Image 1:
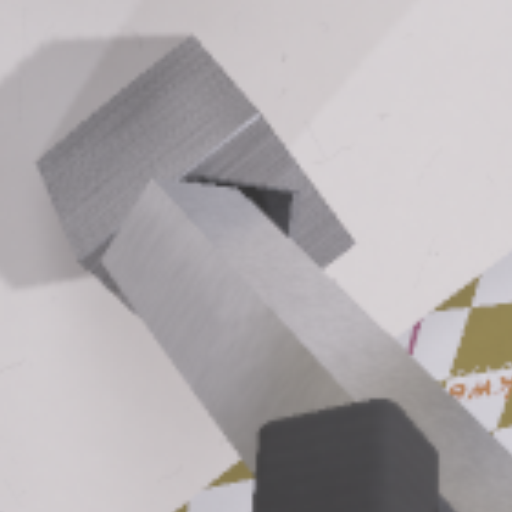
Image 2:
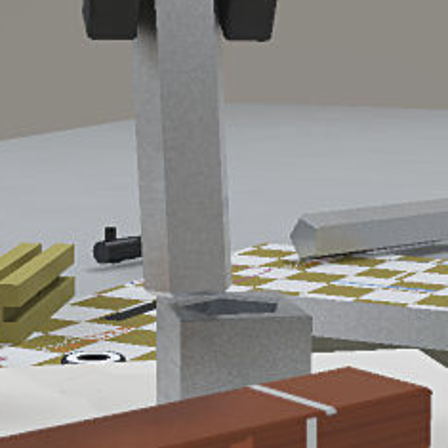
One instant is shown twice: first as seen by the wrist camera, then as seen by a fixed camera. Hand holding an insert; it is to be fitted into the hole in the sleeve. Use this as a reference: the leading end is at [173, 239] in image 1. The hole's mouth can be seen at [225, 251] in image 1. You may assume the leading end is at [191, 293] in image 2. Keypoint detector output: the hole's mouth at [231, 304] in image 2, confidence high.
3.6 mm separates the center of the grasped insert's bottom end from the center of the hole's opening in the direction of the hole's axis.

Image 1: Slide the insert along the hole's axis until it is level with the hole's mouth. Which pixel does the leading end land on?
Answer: [165, 225]
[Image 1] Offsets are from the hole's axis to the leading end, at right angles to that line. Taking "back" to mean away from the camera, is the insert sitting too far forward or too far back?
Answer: too far forward
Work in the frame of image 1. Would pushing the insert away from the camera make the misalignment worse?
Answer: No
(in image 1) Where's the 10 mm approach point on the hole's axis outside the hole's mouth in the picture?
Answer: [249, 289]
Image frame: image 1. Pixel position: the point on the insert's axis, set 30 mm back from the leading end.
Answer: [270, 352]
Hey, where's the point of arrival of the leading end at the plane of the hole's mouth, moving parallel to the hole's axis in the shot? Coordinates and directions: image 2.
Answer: [191, 309]
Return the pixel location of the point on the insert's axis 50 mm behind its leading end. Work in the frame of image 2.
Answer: [180, 72]
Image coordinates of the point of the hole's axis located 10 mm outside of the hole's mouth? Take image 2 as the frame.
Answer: [231, 262]
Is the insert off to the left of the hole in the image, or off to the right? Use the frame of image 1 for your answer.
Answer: It's off to the left.
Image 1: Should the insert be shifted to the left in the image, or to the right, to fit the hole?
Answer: It should be shifted to the right.
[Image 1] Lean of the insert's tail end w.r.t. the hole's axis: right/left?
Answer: right
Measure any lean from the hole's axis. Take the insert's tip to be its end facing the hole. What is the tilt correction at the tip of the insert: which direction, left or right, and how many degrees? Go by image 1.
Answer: Right, 6°
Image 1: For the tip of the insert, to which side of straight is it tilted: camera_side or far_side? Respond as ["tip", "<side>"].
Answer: ["tip", "far_side"]
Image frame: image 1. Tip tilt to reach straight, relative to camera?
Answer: 2° toward the camera.
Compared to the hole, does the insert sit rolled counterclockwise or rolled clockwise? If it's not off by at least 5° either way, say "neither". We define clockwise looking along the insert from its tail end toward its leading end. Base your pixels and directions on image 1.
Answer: neither
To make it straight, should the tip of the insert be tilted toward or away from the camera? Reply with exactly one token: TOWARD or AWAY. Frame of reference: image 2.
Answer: AWAY
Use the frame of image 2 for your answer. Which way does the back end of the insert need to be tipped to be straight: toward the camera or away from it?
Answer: The back end needs to be tipped toward the camera.
